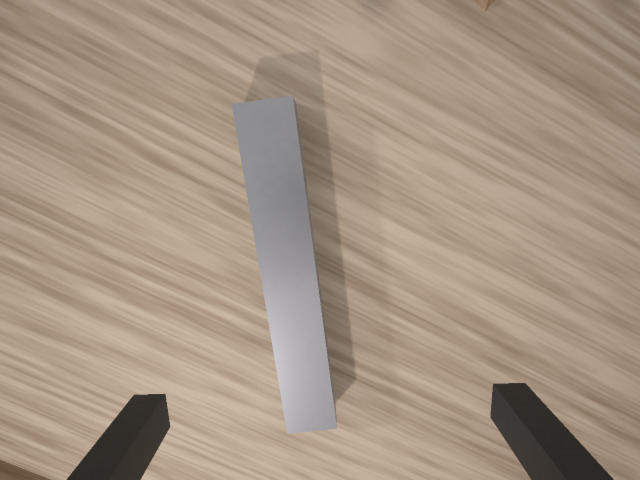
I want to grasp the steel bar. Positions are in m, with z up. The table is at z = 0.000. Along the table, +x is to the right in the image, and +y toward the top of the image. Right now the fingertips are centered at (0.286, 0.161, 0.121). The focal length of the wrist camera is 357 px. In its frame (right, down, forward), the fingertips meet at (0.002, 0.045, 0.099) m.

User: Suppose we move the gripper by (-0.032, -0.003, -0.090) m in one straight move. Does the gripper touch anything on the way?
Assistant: No.

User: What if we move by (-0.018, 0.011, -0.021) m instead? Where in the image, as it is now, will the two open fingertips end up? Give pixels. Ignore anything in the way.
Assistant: (138, 332) and (407, 324)

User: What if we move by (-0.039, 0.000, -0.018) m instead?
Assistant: (76, 367) and (343, 359)
